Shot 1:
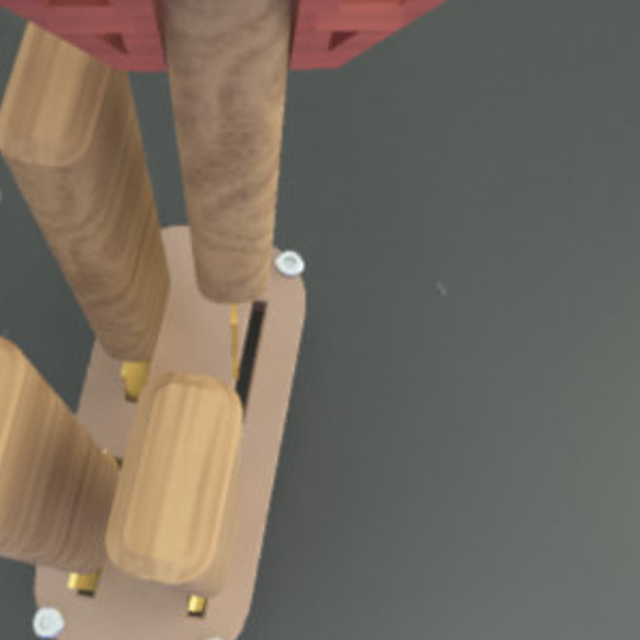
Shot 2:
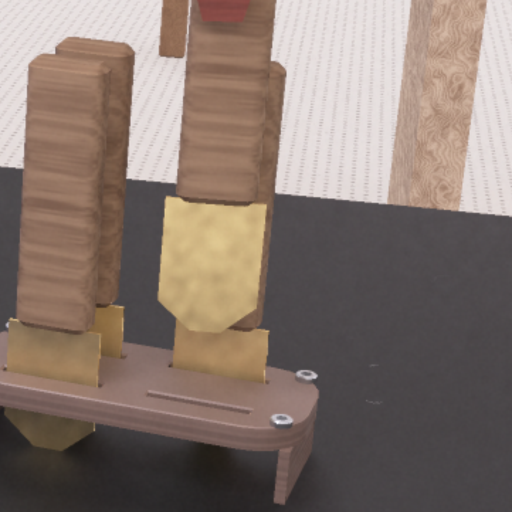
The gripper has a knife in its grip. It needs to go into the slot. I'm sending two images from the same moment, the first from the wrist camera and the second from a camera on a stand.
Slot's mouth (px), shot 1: x=247, y=358
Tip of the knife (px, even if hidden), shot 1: x=233, y=327
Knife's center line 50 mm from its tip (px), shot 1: x=230, y=199
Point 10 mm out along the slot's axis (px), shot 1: x=247, y=344
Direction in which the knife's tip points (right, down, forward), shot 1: [-0.04, 0.26, 0.97]
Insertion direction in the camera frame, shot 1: [-0.04, 0.26, 0.97]
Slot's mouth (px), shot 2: x=198, y=401
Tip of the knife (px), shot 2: x=204, y=331
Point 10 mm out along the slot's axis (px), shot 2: x=201, y=367
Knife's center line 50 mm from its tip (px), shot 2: x=220, y=152
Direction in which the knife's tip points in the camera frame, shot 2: [-0.05, 0.93, 0.35]
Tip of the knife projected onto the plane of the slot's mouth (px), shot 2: x=198, y=397
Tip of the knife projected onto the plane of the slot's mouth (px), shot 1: x=234, y=358
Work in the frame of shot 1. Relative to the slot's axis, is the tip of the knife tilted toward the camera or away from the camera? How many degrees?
0.0°
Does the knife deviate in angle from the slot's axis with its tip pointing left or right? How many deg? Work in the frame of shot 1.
0.0°
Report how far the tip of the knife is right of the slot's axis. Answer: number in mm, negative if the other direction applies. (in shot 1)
-2.9
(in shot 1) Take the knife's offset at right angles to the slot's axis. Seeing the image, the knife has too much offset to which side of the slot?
The left
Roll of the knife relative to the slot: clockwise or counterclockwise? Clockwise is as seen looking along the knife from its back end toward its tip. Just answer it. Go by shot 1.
Counterclockwise
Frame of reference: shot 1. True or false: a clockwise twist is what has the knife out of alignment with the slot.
False
